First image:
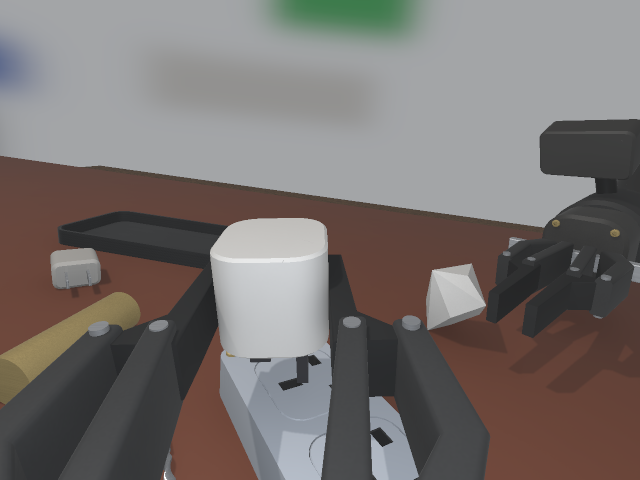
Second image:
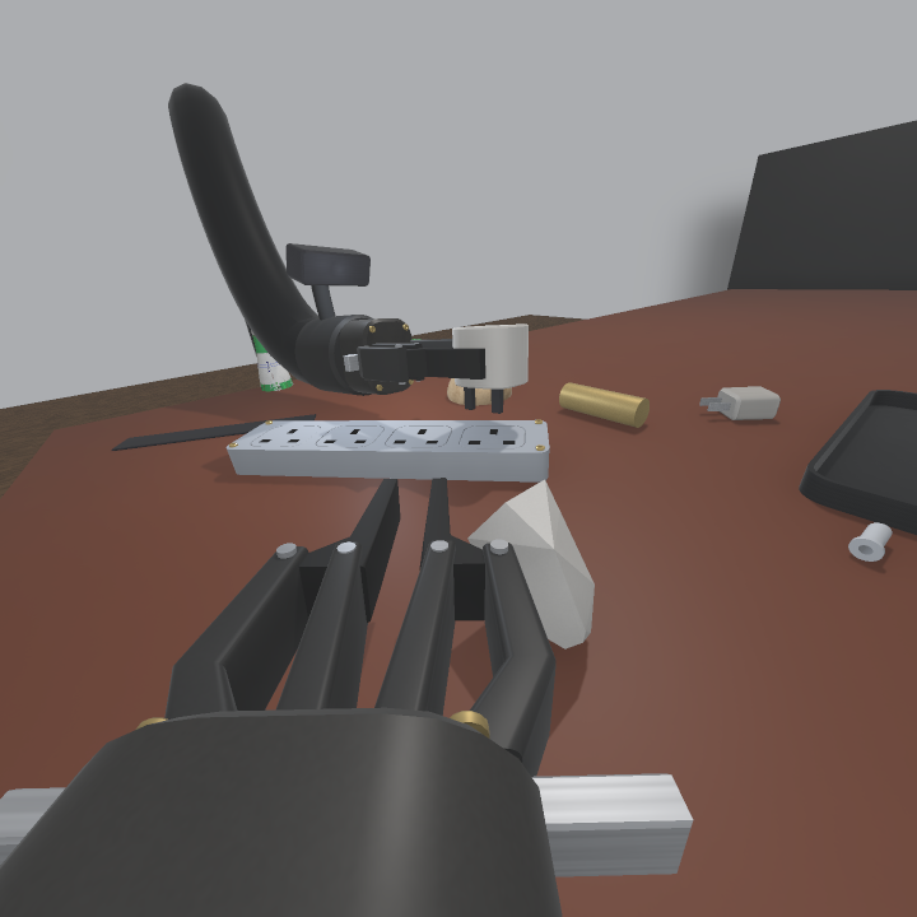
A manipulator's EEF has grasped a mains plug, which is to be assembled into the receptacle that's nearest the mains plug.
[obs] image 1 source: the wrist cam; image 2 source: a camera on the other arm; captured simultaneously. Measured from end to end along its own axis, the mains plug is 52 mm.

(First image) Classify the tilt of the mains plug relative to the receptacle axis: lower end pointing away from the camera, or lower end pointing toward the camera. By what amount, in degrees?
Away, 3.8°

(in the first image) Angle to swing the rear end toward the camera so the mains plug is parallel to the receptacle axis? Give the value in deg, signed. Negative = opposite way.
-3.8

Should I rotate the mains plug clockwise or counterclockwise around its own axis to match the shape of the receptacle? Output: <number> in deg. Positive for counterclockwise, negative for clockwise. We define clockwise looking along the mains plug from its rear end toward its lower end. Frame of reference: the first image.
29.9

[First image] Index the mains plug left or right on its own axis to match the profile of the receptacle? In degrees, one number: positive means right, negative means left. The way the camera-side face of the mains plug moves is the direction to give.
29.9

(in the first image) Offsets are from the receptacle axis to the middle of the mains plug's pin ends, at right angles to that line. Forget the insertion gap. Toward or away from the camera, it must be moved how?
Away from the camera

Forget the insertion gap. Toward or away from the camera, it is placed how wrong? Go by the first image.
Too much toward the camera
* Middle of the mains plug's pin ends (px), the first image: [280, 359]
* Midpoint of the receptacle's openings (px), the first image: [306, 379]
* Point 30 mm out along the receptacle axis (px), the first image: [312, 316]
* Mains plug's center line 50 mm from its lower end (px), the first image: [273, 241]
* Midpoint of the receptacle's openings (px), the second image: [492, 436]
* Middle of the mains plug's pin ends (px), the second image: [491, 408]
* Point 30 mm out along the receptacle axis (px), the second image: [491, 392]
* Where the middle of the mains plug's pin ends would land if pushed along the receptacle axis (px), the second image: [492, 427]
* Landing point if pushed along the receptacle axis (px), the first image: [277, 390]
